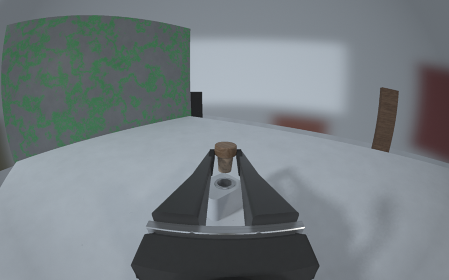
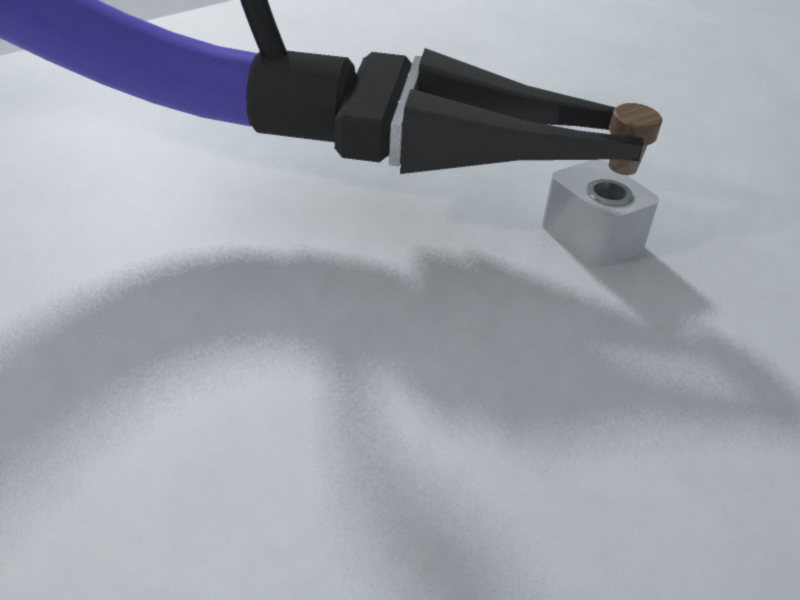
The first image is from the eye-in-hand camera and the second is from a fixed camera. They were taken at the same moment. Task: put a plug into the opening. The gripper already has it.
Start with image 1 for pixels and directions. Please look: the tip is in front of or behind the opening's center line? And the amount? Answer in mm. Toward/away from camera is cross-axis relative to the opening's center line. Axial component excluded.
Behind, 3 mm

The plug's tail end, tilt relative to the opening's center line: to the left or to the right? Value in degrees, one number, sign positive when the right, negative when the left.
2

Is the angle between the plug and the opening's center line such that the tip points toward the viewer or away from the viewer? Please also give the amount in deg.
Toward, 1°

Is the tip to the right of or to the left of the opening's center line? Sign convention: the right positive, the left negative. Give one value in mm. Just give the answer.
0
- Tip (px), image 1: [224, 170]
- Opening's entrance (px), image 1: [224, 182]
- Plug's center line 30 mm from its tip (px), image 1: [225, 147]
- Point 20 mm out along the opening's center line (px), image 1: [224, 168]
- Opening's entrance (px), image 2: [609, 191]
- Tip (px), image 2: [622, 167]
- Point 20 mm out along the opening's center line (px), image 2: [618, 159]
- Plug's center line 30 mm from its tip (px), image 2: [637, 119]
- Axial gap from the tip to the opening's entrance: 16 mm
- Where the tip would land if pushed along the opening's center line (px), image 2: [616, 192]
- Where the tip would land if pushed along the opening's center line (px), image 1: [224, 181]
